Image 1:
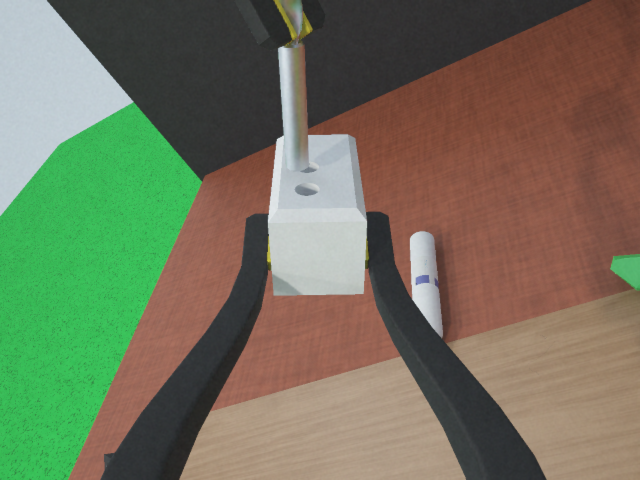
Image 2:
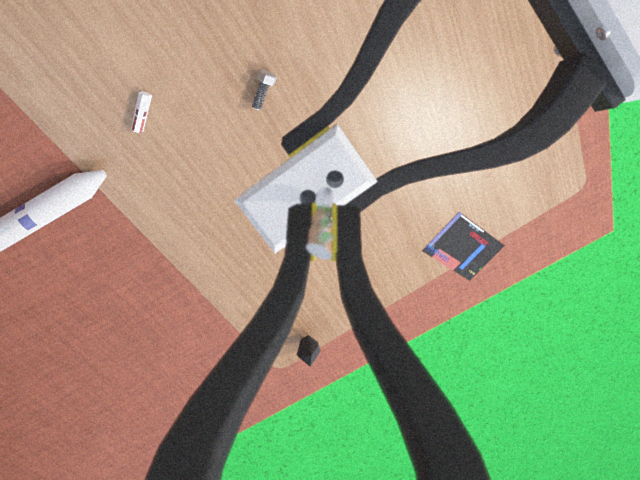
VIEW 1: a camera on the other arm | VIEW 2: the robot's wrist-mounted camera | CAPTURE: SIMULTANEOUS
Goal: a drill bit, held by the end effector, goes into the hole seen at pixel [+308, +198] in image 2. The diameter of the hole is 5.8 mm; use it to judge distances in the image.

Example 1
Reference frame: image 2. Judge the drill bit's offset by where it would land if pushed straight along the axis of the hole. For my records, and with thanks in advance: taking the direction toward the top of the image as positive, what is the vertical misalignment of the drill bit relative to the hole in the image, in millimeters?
+1 mm
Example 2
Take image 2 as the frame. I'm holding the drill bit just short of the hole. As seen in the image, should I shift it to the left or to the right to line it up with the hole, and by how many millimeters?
To the left, 6 mm
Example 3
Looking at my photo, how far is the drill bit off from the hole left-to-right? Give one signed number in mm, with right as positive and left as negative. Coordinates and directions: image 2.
+6 mm
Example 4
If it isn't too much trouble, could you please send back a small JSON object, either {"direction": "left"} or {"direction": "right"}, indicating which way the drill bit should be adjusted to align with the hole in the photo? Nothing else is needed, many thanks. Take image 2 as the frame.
{"direction": "left"}
